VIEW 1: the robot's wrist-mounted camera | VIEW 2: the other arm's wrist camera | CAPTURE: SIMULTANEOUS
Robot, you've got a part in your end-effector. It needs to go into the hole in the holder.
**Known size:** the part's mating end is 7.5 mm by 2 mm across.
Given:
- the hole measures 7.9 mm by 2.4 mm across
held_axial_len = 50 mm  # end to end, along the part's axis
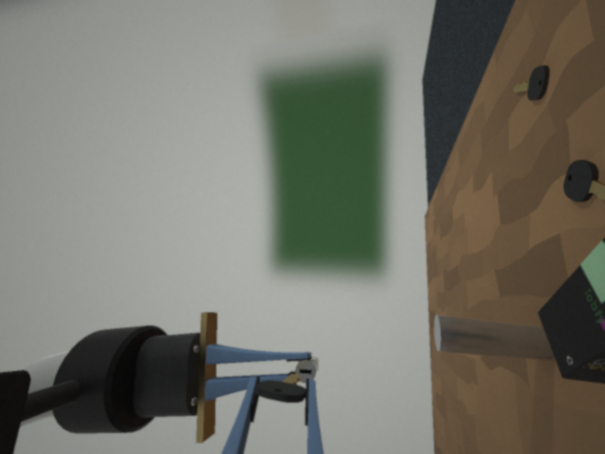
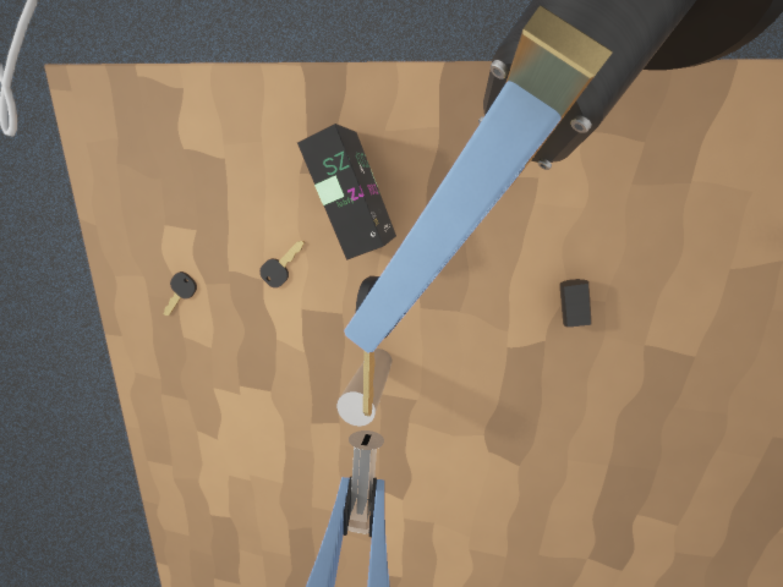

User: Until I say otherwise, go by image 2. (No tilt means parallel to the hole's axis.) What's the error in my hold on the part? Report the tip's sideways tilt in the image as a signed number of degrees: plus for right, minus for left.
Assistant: 2°

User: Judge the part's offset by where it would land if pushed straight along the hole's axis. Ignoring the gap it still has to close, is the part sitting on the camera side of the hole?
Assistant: Yes

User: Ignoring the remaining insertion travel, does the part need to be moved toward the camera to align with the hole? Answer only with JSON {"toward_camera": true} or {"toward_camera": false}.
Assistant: {"toward_camera": false}

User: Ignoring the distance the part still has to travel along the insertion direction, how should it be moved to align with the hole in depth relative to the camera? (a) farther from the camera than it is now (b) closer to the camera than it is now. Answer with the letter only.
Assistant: a

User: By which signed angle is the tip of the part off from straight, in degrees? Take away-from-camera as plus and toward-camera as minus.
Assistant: +6°

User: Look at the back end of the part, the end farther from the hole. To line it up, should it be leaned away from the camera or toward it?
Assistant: Away
